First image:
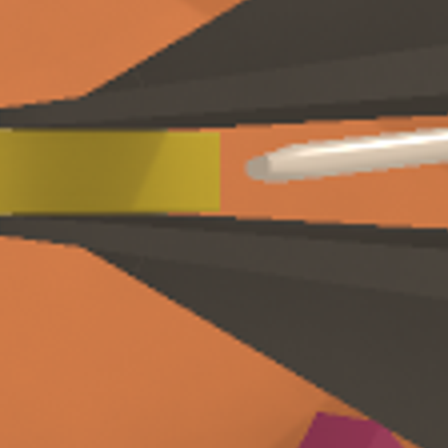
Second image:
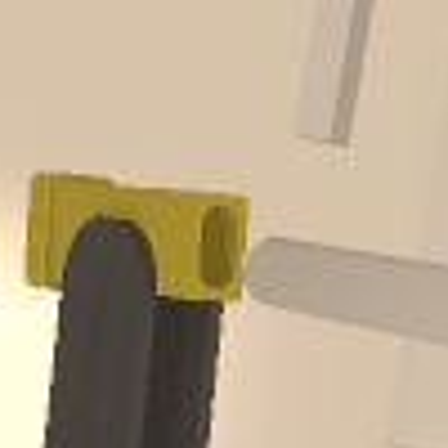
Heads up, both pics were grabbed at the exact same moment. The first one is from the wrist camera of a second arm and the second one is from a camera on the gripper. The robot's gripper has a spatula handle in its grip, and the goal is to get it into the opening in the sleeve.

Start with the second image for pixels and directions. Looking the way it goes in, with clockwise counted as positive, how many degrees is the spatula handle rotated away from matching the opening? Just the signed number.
+10
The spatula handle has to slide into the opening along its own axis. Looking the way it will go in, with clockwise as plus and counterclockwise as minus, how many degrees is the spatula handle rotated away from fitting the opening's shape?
+10°
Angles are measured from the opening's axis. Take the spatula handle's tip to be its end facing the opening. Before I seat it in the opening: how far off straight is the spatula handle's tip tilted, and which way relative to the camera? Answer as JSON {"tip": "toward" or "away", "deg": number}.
{"tip": "away", "deg": 6}
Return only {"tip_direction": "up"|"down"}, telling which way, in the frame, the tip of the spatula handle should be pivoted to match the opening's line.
{"tip_direction": "down"}
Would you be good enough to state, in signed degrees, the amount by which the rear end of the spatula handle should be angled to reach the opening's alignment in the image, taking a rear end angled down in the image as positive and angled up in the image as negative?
-3°
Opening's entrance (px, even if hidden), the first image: (186, 171)
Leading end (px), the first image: (257, 166)
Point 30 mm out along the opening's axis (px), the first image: (379, 171)
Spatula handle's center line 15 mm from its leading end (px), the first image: (356, 155)
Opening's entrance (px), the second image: (218, 247)
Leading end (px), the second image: (252, 267)
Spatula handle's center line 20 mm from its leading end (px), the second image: (333, 283)
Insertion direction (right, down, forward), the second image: [-0.74, -0.12, 0.66]
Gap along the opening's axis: 9.1 mm
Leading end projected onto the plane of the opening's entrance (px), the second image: (213, 262)
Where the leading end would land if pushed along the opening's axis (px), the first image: (196, 166)
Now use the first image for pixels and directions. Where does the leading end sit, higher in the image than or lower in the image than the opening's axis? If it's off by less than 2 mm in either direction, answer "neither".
neither
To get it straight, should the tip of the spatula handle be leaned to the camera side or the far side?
Lean it 2° to the camera side.
